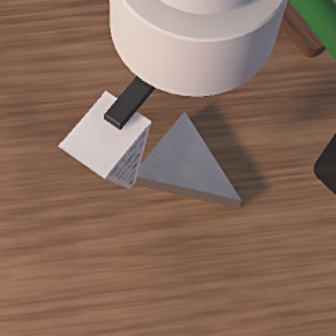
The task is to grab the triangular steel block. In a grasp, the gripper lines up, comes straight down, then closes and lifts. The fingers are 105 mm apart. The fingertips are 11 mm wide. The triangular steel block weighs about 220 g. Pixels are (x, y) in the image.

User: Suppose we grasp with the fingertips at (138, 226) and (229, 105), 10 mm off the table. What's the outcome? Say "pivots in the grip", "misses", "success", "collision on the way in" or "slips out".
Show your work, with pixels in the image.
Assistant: Way in: clear.
The fingers overlap it by 5 mm from their tips.
Width at the pads: 43 mm
Once gripped, the pads press on it about 25° from head-on.
Weight: about 220 g
Center of mass: (184, 166), 0 mm horizontally from the middle of where it's gripped
The pads can hold that.
Answer: success
